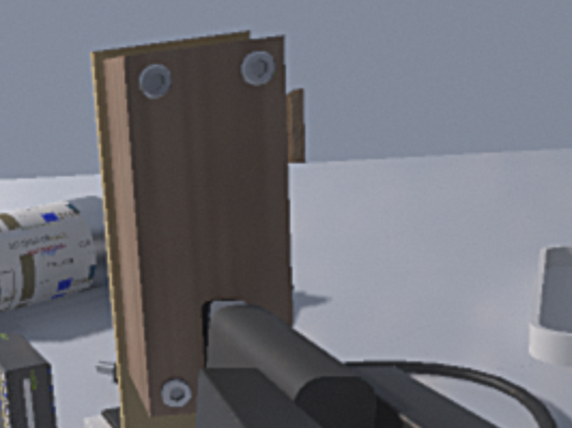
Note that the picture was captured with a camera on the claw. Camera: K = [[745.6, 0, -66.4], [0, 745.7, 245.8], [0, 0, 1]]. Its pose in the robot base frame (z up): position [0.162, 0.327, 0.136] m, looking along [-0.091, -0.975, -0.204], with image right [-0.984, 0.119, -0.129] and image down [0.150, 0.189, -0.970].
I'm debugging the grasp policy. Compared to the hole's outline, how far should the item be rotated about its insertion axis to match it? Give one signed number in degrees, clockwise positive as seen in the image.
-7°
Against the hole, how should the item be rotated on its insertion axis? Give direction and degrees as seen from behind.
Anticlockwise 7°
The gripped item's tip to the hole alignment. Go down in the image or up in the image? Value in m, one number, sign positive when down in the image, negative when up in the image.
0.001
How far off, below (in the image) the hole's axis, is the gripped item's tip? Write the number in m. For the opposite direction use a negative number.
-0.001
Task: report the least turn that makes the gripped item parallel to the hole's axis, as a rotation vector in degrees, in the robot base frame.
[0, 0, -3]
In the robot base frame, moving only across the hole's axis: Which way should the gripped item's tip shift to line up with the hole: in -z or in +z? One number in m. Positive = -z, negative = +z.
0.001
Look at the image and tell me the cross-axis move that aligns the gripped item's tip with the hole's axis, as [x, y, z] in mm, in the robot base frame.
[-0.4, 0.1, -1.2]
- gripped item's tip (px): (224, 344)
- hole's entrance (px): (222, 344)
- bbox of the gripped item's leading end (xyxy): [204, 300, 245, 388]
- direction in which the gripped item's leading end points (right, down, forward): [0.02, -0.21, 0.98]
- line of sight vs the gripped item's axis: 28°
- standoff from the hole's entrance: 0.003 m
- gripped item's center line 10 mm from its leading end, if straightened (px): (241, 362)
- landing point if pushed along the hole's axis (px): (219, 339)
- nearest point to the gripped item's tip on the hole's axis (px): (227, 350)
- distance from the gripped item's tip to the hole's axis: 0.001 m
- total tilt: 3°
